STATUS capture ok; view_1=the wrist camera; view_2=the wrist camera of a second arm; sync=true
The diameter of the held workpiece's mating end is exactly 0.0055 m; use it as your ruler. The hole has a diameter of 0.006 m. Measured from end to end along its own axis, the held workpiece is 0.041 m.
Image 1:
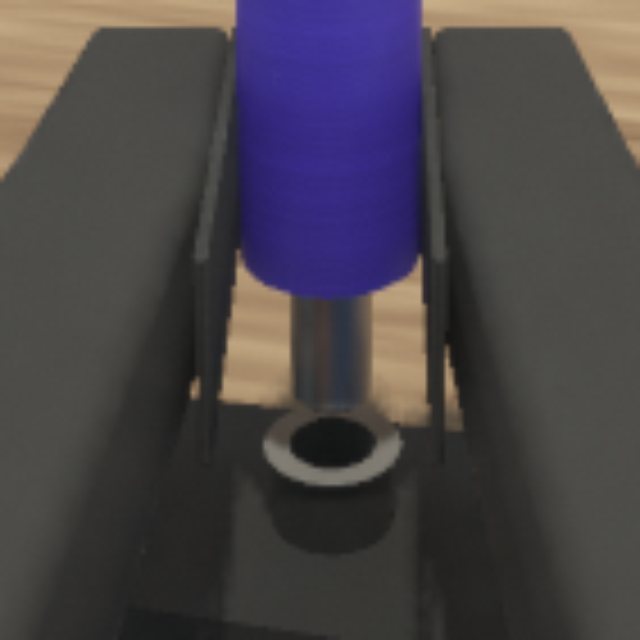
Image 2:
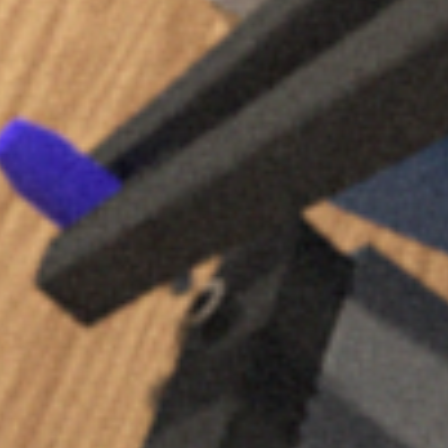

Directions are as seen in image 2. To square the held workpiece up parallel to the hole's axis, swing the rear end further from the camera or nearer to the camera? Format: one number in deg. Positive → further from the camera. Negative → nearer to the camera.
0
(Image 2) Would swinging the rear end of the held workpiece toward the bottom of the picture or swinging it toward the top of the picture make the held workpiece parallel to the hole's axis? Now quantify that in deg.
0°
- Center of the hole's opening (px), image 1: (332, 443)
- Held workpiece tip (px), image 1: (332, 398)
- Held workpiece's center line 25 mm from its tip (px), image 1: (328, 56)
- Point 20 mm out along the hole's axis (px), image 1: (330, 176)
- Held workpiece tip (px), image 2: (187, 288)
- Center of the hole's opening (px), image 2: (202, 302)
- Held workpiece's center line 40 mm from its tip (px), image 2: (8, 138)
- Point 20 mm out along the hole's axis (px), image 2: (115, 229)
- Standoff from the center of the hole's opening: 4 mm
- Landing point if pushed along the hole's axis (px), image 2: (203, 301)
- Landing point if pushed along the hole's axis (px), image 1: (332, 445)
